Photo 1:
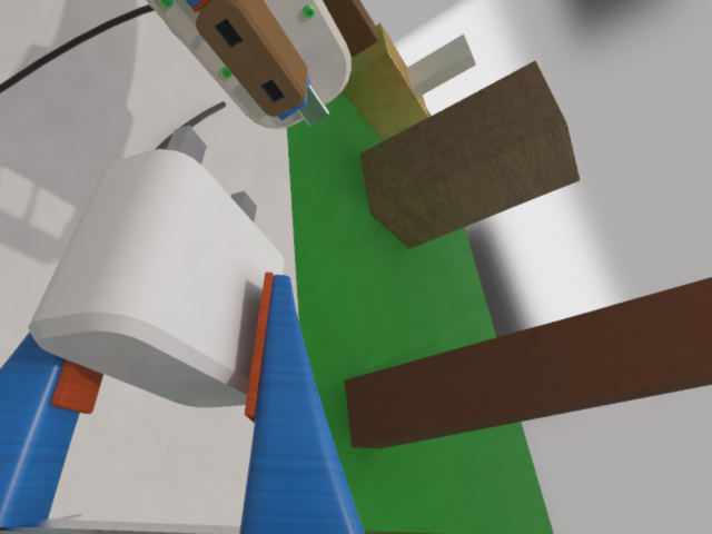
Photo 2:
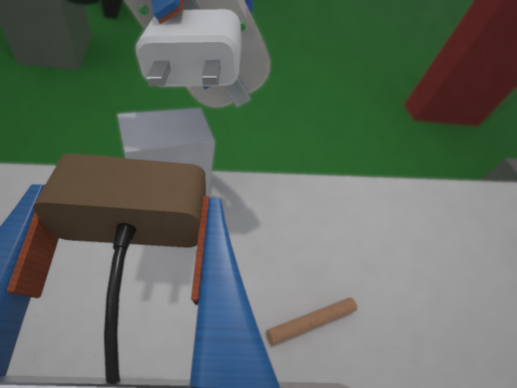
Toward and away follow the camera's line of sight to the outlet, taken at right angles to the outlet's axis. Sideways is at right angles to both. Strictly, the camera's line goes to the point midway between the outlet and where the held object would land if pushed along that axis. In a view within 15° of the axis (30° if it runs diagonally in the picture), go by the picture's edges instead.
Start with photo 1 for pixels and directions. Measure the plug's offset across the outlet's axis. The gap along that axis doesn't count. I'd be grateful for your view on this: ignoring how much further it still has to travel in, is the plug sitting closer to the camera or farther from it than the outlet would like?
closer
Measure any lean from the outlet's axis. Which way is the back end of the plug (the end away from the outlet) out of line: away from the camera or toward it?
Away from the camera
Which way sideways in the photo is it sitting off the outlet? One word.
left
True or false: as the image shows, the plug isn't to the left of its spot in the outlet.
False
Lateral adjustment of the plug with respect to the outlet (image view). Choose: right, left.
Right
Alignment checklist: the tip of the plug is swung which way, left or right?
right
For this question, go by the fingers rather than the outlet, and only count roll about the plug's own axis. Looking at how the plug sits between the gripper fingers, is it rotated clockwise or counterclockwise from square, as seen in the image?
Counterclockwise
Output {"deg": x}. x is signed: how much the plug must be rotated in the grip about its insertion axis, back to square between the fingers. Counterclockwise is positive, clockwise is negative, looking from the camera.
{"deg": -26}
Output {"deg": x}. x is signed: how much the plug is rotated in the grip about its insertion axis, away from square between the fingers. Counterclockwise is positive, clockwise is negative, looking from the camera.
{"deg": 26}
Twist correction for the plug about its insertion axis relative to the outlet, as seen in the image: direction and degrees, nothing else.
counterclockwise 8°
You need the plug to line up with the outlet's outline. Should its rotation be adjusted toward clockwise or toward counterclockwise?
It should be adjusted toward counterclockwise.
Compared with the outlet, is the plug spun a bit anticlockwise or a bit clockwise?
clockwise
